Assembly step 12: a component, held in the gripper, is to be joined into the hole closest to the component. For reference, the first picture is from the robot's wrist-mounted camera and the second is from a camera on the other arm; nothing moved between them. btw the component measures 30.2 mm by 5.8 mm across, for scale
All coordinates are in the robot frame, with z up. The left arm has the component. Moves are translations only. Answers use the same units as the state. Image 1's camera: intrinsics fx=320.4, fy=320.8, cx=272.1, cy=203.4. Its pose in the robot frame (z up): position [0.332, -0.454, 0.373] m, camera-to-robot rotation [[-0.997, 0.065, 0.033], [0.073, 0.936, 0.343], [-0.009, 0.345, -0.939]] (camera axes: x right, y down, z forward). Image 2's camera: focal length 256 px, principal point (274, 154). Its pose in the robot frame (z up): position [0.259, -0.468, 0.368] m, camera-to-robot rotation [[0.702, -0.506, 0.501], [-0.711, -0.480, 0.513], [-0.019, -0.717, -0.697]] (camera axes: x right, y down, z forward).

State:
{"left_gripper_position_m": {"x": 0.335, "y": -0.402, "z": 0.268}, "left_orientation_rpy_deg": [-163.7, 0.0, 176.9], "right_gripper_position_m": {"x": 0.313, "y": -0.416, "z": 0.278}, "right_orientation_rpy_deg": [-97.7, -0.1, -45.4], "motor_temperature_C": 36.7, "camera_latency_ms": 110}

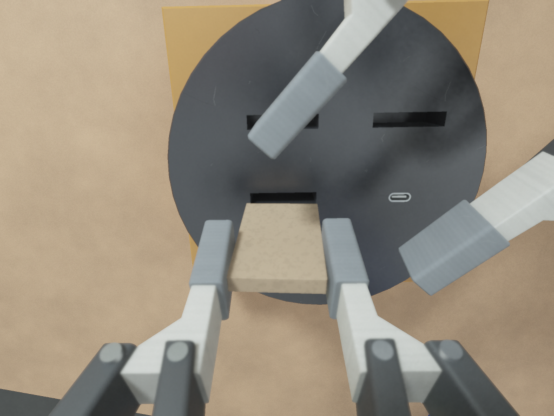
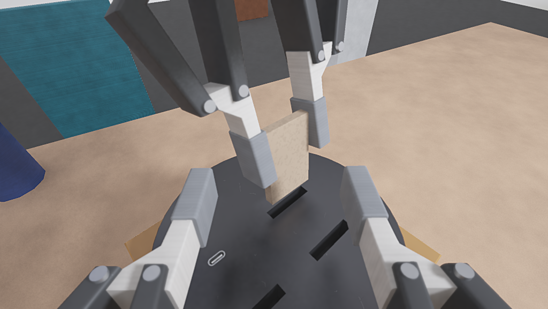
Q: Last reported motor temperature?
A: 36.7 C
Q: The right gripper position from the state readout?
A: {"x": 0.313, "y": -0.416, "z": 0.278}
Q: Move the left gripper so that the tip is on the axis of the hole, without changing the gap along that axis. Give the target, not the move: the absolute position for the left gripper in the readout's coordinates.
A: {"x": 0.334, "y": -0.403, "z": 0.268}
